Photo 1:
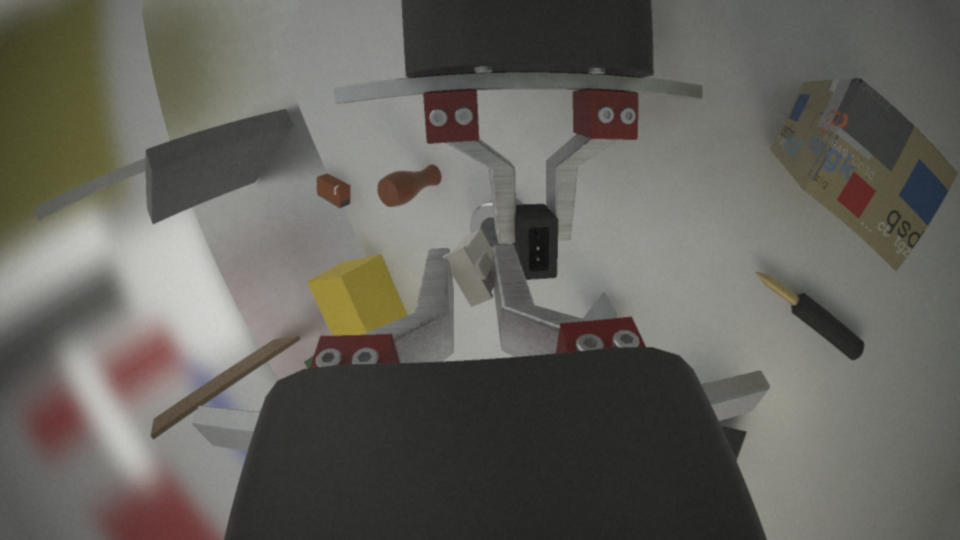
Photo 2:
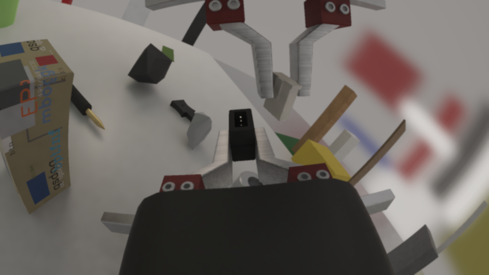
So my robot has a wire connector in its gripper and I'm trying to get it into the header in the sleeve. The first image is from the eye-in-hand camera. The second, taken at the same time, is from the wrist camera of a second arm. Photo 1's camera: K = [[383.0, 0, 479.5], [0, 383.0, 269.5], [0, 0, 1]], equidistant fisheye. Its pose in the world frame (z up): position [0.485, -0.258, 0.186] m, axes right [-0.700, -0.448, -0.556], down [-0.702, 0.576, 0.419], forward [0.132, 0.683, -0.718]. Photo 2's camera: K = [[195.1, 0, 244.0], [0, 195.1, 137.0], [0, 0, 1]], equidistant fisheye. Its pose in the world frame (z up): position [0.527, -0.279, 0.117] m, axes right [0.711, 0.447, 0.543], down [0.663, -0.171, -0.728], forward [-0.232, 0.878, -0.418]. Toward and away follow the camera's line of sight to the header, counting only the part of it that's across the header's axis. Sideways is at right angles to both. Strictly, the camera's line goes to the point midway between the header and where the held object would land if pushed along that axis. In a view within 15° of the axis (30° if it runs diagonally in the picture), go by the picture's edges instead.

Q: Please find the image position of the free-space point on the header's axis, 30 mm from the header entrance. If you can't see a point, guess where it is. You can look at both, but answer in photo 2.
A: (236, 67)
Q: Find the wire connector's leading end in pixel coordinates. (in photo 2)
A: (275, 113)
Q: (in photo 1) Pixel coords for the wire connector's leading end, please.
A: (483, 252)
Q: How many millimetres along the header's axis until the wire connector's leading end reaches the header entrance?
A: 2.7 mm
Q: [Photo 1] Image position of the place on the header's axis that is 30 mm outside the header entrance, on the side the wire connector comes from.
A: (558, 285)
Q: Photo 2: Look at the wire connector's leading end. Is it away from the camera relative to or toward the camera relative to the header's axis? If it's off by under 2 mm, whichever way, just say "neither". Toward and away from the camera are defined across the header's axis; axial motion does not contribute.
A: neither
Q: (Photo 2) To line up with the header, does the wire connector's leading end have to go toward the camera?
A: Yes
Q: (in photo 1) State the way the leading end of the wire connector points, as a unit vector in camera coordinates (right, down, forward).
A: [0.23, -0.38, 0.90]
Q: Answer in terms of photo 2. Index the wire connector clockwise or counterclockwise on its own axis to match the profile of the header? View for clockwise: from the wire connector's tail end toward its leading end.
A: Clockwise
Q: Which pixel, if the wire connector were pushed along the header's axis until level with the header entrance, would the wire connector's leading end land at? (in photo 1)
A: (483, 250)
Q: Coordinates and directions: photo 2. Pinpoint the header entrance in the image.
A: (240, 118)
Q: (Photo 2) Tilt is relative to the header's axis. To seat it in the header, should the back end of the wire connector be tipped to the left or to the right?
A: left
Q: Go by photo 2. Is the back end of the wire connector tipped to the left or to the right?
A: right
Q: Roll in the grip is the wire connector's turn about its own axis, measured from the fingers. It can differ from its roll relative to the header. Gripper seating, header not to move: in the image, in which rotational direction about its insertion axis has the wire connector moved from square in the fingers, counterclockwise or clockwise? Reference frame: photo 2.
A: Counterclockwise
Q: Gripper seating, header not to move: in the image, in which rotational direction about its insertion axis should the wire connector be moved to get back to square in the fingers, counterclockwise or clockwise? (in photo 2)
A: Clockwise
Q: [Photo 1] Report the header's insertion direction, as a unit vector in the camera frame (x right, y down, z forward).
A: [-0.04, -0.38, 0.93]
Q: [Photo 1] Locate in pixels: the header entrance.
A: (539, 249)
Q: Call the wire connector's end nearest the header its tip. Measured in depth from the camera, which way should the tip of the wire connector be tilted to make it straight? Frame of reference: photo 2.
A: Away from the camera
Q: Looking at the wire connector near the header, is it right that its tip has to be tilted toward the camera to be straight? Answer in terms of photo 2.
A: No
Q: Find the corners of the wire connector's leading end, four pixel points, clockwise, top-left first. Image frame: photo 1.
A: (463, 236), (480, 228), (502, 268), (485, 276)
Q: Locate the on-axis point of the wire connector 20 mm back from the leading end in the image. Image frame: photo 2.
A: (286, 80)
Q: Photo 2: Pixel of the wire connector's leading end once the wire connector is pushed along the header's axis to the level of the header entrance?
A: (274, 117)
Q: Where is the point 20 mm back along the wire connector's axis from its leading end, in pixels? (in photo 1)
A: (468, 276)
